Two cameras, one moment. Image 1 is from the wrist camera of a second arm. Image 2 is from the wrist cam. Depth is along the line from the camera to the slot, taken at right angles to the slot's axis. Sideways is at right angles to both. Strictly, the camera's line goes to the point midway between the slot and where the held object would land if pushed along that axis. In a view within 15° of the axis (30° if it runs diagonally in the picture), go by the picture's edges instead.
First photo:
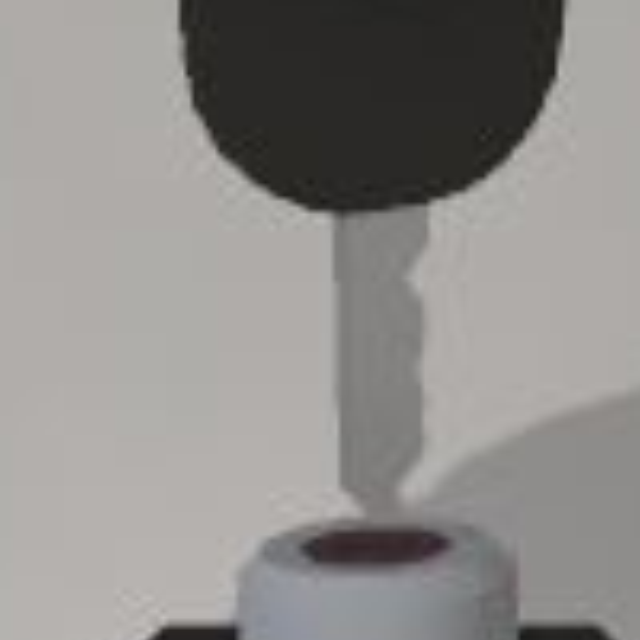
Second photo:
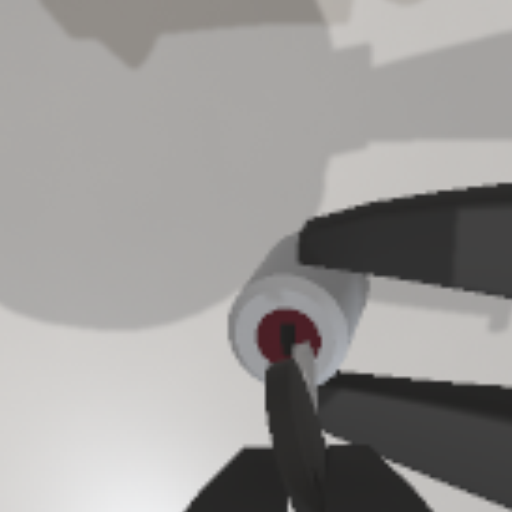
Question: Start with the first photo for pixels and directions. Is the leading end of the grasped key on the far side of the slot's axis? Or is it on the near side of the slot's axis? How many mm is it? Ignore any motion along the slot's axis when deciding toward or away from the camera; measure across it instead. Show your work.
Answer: The first photo: tip at (383, 516), slot at (375, 546)
The second photo: tip at (304, 347), slot at (288, 339)
Let g be the gap along the axis, d the offset away from the first photo's camera, and s the offset to the right in the first photo
s ≈ 0.7 mm
In the first photo it looks 2.3 mm out along the axis: 0.97 g + 0.26 d = 2.3
In the second photo it looks 3.2 mm across the axis (right is positive): -0.95 d - 0.32 s = 3.2
Solving: g = 3.3 mm, d = -3.6 mm
=> 3.6 mm to the near side
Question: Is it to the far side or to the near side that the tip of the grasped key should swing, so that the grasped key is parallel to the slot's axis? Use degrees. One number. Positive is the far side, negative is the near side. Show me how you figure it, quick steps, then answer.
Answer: If it were straight, the grasped key would be seen about 76° from end-on
It's seen about 64° from end-on
Its rear end leans 76 - 64 = 12° to the near side, so its tip points to the far side
=> -12
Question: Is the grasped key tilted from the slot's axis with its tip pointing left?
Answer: yes
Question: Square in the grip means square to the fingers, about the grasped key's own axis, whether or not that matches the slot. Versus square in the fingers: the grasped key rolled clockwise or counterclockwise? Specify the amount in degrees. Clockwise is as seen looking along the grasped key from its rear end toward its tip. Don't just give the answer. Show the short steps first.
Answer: Across its tip, its midline runs from (372, 518) to (393, 514)
Square in the fingers, that would run from (371, 517) to (395, 515)
So it's rolled about 16° counterclockwise
=> 16 degrees counterclockwise
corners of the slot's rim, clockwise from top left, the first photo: (333, 545), (412, 538), (418, 547), (338, 554)
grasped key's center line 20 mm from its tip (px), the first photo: (381, 263)
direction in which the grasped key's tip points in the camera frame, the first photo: [0.02, 0.87, 0.50]
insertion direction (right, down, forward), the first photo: [0.05, 0.95, 0.31]
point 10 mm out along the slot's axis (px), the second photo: (275, 362)
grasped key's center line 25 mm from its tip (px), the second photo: (304, 414)
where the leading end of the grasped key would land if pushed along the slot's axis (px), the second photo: (308, 340)
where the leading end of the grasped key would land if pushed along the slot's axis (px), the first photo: (384, 558)
